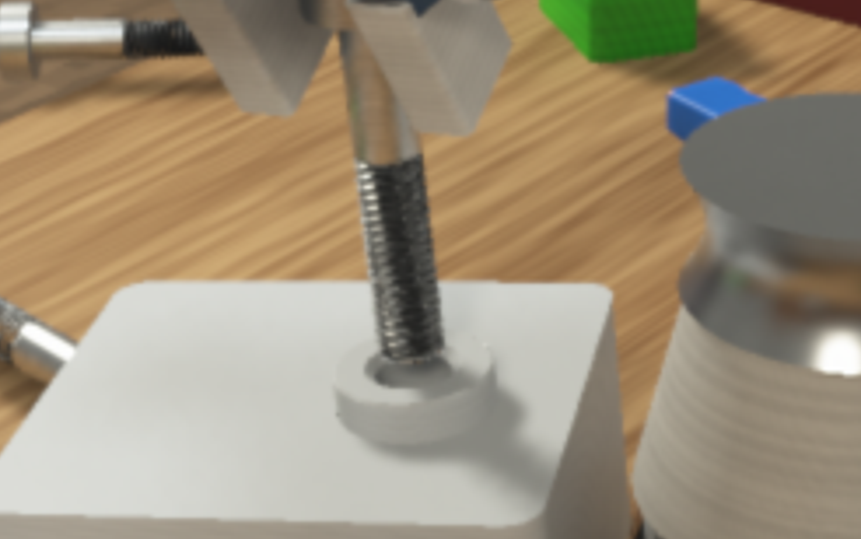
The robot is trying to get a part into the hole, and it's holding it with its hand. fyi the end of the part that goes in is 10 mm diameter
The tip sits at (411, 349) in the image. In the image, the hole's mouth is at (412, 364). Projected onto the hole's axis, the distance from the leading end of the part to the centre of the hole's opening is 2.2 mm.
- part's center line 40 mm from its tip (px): (380, 91)
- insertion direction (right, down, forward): [0.11, 0.91, 0.39]
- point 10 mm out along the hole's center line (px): (405, 302)
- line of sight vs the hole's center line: 62°
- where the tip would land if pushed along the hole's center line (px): (413, 362)

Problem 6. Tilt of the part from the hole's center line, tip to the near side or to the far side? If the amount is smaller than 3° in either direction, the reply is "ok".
ok

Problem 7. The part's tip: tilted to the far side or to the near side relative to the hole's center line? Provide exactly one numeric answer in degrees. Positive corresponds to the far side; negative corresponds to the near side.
0

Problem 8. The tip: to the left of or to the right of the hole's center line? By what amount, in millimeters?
right, 0.1 mm
